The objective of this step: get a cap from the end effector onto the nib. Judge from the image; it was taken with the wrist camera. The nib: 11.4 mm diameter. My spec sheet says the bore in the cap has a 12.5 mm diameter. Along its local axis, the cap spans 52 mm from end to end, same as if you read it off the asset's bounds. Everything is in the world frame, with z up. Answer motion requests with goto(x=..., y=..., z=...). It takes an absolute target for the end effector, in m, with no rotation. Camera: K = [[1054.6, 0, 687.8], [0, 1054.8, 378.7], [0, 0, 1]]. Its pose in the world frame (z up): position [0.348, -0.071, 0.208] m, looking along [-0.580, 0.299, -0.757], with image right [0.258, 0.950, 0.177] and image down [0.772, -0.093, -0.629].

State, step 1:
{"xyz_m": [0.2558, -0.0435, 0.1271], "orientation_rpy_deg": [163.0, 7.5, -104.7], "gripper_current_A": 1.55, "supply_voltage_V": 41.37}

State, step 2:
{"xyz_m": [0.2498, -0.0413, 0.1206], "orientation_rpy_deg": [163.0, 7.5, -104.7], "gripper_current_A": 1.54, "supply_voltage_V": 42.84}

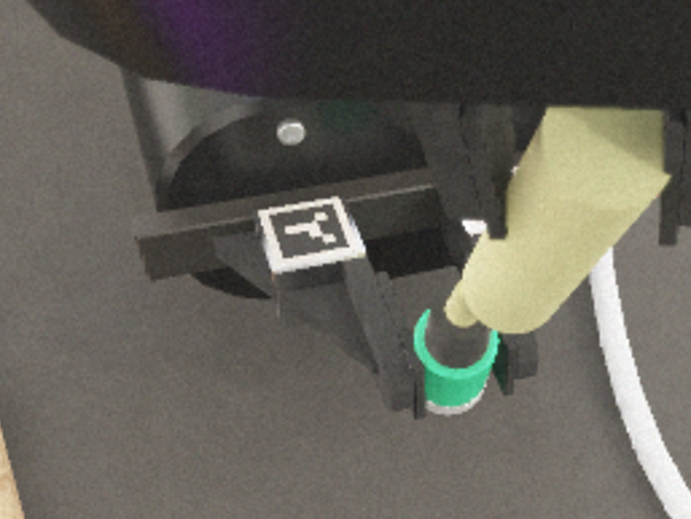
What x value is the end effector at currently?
0.2498 m

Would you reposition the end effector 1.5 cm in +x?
goto(x=0.2648, y=-0.0413, z=0.1206)

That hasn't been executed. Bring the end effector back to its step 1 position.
goto(x=0.2558, y=-0.0435, z=0.1271)

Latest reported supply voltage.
42.84 V
